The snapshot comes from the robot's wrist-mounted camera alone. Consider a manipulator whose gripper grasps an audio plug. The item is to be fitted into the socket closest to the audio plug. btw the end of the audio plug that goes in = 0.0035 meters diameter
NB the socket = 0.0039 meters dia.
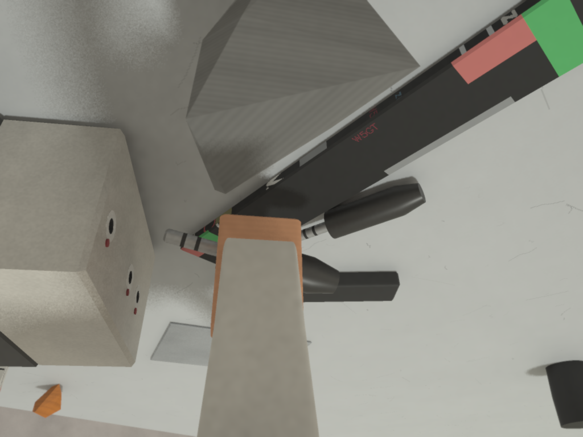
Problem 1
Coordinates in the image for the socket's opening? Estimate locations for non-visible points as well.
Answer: (111, 226)
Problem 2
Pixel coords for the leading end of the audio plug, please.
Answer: (164, 234)
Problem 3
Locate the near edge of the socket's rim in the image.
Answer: (108, 225)
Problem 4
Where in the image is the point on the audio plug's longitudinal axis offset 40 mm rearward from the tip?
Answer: (317, 277)
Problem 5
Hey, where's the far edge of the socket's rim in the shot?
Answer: (113, 226)
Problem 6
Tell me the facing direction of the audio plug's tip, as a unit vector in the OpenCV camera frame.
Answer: [-0.94, -0.28, -0.18]
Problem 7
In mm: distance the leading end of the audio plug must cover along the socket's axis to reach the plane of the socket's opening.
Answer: 13 mm
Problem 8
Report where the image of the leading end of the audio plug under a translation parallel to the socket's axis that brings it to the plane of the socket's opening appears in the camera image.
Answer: (110, 231)
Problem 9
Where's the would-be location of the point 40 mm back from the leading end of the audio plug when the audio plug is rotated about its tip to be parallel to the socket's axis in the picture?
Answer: (326, 243)
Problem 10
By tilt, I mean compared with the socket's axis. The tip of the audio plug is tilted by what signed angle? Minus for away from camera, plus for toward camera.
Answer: +5°
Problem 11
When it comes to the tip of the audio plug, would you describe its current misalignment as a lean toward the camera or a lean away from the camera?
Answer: Toward
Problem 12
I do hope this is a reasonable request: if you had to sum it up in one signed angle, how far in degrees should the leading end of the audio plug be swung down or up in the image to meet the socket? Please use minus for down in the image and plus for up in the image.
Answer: -13°
